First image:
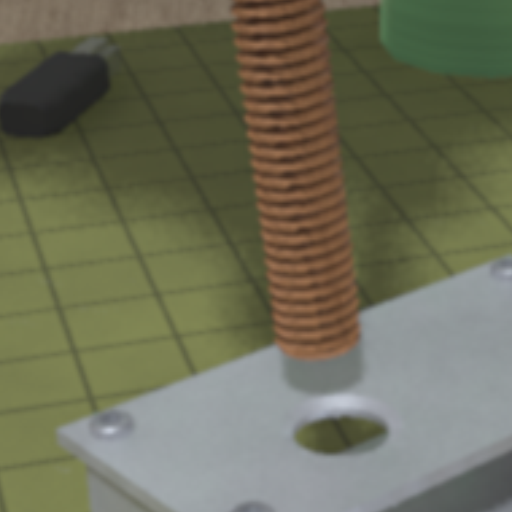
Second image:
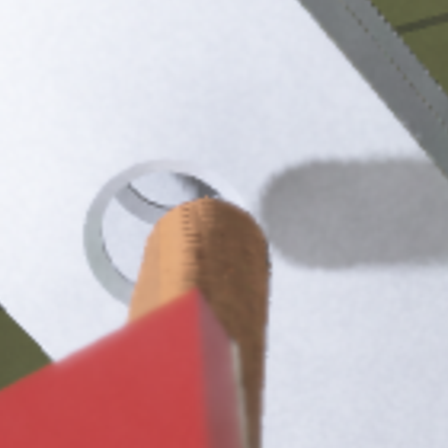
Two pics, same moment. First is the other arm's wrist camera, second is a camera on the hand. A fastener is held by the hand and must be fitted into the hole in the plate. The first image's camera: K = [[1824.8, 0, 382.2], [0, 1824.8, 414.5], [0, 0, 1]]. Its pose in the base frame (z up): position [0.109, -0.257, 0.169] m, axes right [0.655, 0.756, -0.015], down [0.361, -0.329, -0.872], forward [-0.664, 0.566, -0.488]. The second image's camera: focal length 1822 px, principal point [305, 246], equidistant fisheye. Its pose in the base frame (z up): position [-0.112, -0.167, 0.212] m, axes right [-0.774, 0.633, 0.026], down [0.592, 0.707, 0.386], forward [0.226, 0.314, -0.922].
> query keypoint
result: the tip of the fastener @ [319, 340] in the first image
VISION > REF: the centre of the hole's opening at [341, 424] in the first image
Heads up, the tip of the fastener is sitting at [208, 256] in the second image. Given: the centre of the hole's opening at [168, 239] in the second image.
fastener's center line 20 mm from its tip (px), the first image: [302, 207]
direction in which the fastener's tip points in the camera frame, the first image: [0.09, 0.86, 0.51]
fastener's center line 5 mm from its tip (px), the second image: [205, 274]
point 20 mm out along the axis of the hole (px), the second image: [158, 325]
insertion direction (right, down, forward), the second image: [-0.03, -0.39, 0.92]
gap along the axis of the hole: 10.8 mm
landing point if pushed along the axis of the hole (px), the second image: [210, 213]
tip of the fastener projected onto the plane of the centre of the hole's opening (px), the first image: [321, 409]

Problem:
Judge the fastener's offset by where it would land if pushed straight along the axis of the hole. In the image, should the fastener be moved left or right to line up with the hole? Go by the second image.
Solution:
Left

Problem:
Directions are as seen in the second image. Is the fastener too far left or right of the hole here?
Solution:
right

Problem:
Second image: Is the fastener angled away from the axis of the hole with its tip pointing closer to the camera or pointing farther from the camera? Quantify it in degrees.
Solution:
4 degrees farther

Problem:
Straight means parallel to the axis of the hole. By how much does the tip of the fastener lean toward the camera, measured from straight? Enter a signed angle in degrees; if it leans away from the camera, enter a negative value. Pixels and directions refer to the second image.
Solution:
-4°

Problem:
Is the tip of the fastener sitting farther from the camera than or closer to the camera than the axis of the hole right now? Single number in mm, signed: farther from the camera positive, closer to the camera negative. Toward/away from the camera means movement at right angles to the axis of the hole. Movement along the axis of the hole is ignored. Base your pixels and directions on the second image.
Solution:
-3.1

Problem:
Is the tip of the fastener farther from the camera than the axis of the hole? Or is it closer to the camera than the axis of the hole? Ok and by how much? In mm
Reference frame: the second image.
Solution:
3.1 mm closer
